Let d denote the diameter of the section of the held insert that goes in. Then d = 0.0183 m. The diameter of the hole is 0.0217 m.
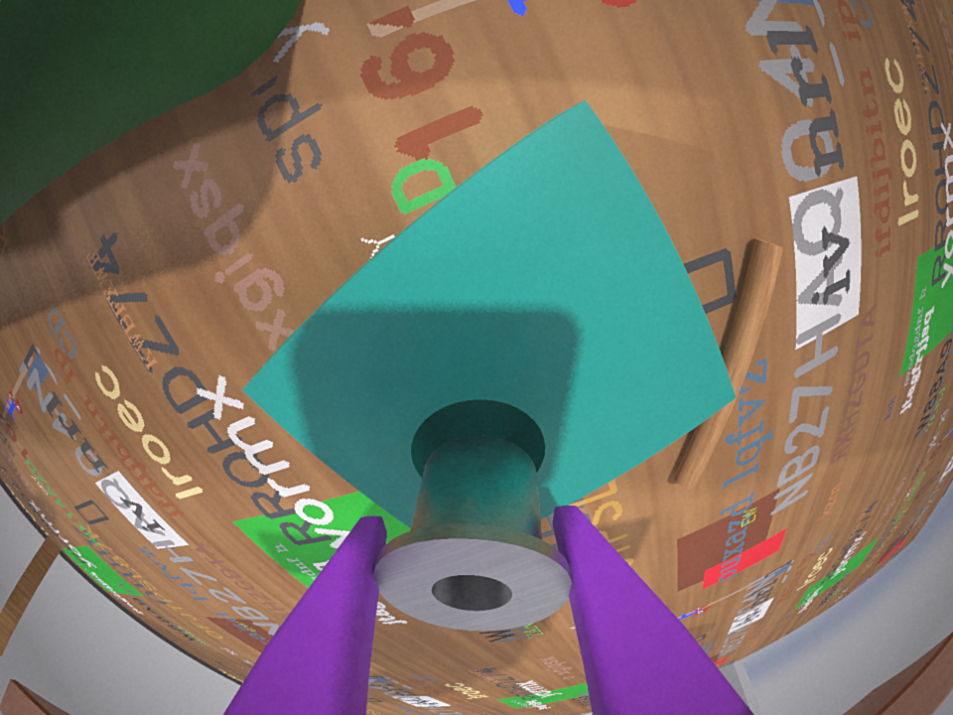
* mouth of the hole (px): x=478, y=455
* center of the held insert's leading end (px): x=480, y=478
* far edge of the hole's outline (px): x=480, y=499
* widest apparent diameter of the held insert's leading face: 112 px
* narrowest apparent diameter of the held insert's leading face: 78 px
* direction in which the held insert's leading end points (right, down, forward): [0.06, -0.45, 0.89]
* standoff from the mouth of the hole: 0.18 cm
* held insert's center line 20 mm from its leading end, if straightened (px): x=485, y=586
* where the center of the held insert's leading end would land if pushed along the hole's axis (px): x=479, y=471

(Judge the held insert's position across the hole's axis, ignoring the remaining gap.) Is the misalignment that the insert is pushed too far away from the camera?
Yes

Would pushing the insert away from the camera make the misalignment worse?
Yes

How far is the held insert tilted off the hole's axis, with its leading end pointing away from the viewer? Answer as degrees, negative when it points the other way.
1
